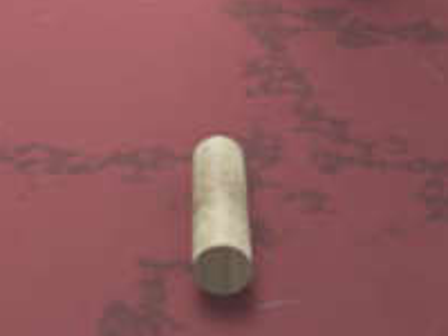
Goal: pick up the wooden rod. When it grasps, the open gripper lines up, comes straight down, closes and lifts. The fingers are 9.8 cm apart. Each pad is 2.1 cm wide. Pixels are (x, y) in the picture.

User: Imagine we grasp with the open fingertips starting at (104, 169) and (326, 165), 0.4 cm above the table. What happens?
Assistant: It's held firmly, and lifts cleanly.
